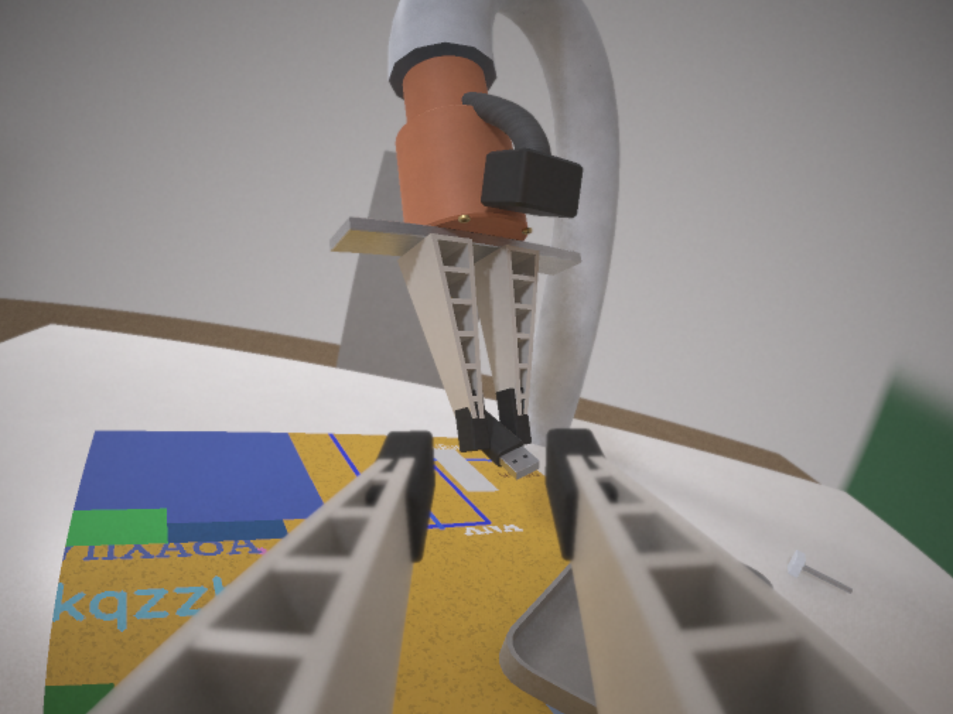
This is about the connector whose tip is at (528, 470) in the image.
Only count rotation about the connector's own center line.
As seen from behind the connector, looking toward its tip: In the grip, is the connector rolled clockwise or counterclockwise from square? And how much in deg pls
Clockwise, 20°

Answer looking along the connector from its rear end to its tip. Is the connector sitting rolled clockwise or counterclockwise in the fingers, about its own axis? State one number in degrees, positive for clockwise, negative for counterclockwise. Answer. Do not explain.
20

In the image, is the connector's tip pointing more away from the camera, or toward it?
Toward
